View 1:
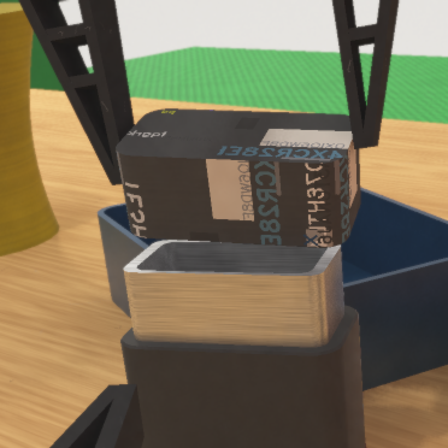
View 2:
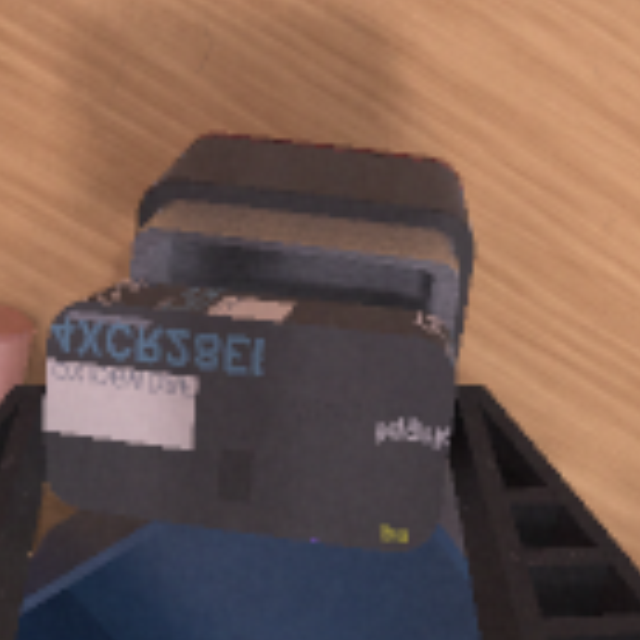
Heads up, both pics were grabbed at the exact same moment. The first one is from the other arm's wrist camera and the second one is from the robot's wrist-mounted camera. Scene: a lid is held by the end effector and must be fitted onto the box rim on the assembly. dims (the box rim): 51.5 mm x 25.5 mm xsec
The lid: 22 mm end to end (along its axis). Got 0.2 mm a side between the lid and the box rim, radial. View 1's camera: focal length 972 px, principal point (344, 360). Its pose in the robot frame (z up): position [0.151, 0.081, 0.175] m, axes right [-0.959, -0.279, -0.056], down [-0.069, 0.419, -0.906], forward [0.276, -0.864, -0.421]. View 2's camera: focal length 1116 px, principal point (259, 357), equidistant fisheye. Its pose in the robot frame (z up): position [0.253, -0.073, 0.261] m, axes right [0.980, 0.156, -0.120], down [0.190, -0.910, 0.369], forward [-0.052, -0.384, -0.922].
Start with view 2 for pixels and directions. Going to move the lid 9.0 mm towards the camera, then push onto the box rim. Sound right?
No. Swing the lid's rear end 5° right and 9° away from the camera, pivoting on its leading end. Then make that move, and slide it straight on.
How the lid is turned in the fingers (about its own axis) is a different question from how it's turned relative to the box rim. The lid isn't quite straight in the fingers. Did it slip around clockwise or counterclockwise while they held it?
It slipped around clockwise, 5 degrees.
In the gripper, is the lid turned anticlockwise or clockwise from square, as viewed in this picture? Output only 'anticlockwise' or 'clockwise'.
clockwise
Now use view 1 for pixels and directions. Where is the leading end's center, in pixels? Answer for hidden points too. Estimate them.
(247, 215)
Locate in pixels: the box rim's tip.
(233, 256)
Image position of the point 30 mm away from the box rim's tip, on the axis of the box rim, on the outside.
(220, 137)
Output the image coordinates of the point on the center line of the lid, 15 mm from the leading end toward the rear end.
(241, 161)
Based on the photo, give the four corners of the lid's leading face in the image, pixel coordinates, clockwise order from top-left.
(162, 185), (364, 194), (344, 249), (123, 237)
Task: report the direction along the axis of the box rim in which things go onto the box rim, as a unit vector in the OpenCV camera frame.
[0.06, 0.91, 0.42]
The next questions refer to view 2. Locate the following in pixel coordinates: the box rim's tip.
(288, 321)
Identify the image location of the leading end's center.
(266, 391)
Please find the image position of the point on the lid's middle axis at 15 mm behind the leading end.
(250, 415)
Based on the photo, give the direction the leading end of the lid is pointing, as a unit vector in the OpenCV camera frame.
[0.16, -0.19, 0.97]
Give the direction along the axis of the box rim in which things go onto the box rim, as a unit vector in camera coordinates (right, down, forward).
[0.12, -0.37, 0.92]
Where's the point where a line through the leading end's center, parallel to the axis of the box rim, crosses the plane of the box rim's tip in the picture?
(272, 371)
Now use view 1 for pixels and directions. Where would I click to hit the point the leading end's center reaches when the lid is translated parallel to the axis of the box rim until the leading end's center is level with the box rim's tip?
(250, 245)
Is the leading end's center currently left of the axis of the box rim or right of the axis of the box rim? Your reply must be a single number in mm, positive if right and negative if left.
4.6
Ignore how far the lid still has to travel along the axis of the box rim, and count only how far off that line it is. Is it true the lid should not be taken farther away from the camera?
Yes
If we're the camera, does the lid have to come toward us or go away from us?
toward us
